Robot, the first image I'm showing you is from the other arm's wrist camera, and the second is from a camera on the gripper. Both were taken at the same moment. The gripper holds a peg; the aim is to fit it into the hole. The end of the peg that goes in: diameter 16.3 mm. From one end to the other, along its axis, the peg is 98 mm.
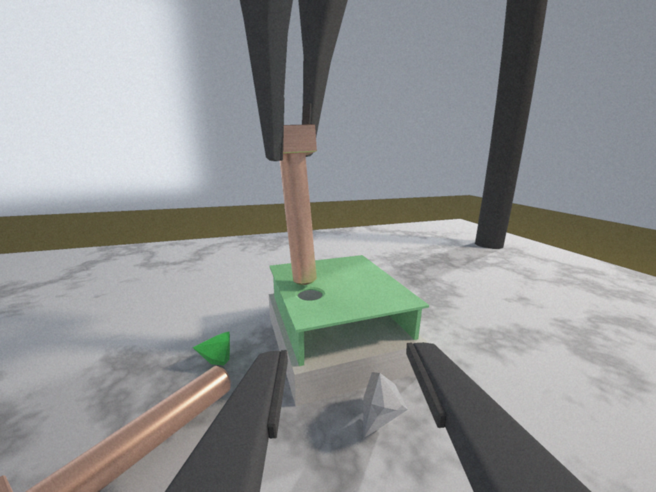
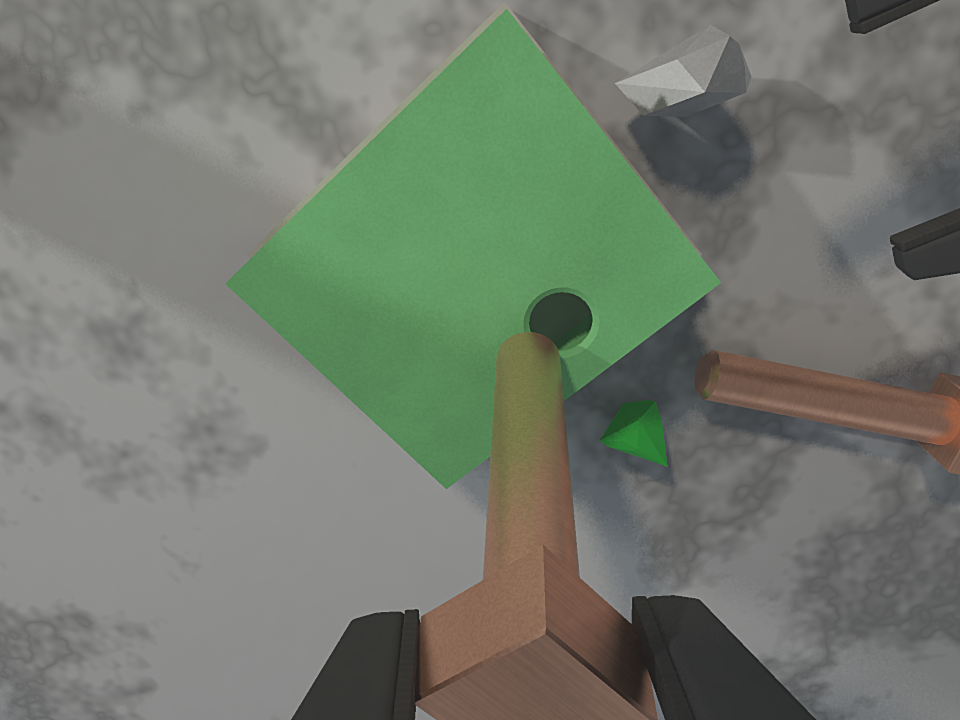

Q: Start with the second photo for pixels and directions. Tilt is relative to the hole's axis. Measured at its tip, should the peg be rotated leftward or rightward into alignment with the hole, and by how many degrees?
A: Leftward, 4°
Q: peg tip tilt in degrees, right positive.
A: 4
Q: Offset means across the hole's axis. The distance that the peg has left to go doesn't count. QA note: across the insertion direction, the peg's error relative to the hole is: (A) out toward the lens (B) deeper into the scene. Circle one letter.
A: B
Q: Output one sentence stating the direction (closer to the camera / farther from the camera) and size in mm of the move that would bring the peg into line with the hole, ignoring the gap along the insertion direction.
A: Move it 5.7 mm closer to the camera.
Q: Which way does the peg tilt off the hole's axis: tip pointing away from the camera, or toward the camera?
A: toward
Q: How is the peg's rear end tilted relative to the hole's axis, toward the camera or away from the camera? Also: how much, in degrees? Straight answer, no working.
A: 6 deg away
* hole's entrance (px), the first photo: x=310, y=293
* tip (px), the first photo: x=305, y=281
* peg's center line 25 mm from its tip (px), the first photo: x=301, y=246
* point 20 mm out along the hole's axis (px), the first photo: x=309, y=264
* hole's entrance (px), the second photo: x=561, y=323
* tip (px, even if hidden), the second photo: x=528, y=356
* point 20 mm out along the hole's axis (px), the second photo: x=569, y=354
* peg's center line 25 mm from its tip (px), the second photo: x=528, y=411
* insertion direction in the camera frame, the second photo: [0.01, -0.41, 0.91]
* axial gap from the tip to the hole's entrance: 3.2 mm
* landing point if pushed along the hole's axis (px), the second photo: x=527, y=351
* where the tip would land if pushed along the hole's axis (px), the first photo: x=305, y=286
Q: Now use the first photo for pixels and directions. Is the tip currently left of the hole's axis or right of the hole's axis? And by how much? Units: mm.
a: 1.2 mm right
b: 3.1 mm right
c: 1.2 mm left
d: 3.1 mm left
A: d
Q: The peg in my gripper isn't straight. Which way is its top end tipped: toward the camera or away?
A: Away from the camera.
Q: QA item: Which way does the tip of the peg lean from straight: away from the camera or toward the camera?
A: The tip leans 5° toward the camera.
